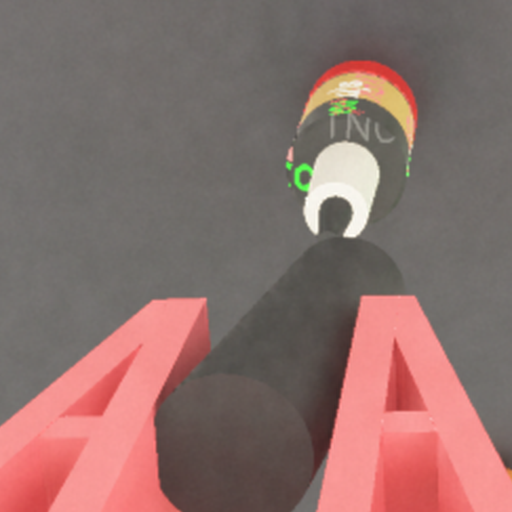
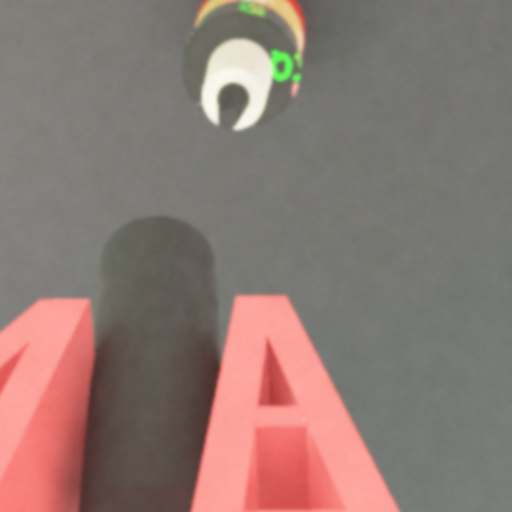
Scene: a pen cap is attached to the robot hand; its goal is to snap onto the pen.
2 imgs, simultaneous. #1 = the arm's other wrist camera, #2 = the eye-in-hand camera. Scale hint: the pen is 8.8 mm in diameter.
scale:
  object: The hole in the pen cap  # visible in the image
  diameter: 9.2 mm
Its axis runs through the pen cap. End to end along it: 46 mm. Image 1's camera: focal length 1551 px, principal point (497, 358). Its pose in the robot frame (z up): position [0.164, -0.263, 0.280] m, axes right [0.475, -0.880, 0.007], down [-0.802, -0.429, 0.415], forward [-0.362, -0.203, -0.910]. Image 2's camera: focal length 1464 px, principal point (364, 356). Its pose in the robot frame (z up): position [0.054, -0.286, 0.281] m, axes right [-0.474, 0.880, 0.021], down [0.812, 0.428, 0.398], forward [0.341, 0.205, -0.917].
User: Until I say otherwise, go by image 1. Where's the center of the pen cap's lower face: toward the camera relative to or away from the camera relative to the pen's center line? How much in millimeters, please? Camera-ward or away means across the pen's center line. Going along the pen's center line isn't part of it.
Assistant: 7.9 mm toward
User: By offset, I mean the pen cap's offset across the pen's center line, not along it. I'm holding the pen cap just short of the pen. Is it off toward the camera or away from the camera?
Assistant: It's off toward the camera.
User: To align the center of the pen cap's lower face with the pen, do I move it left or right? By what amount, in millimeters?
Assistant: 3.3 mm left
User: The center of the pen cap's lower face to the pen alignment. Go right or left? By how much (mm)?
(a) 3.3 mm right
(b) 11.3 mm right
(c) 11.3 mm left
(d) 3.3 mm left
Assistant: d
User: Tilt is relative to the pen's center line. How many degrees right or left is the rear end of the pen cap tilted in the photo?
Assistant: 7.1° left.
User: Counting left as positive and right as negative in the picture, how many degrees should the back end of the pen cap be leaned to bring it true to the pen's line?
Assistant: -7.1°
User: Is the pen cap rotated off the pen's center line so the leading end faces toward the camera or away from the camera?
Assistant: away
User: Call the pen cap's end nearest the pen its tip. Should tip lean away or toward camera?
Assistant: toward
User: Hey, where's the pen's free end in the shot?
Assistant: (328, 241)
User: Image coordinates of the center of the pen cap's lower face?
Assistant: (347, 294)
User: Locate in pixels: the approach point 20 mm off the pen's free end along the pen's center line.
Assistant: (311, 305)
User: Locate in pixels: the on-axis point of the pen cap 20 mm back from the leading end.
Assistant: (305, 351)
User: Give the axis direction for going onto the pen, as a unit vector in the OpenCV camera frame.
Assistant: [-0.01, -0.41, 0.91]
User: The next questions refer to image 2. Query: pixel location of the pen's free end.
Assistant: (228, 119)
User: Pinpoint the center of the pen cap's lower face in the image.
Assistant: (158, 266)
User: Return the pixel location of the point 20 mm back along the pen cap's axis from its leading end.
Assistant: (156, 368)
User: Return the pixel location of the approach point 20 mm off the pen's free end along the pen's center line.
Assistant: (216, 164)
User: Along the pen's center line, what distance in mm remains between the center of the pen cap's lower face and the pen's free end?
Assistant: 33.5 mm
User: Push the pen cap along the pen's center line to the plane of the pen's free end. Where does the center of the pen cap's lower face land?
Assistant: (187, 173)
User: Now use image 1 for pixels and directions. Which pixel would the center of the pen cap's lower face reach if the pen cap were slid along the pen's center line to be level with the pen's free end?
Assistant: (370, 187)
